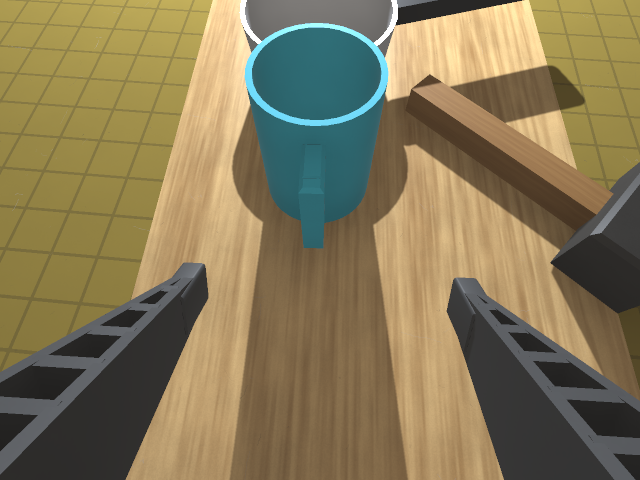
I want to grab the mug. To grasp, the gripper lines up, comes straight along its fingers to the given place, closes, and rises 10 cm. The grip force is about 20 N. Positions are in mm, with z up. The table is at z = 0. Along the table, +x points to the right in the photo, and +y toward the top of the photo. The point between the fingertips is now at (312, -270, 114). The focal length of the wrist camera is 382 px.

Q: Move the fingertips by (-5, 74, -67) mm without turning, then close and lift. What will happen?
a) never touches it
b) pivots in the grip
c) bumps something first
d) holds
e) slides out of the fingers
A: d

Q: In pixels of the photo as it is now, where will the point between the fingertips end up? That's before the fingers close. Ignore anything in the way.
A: (314, 199)
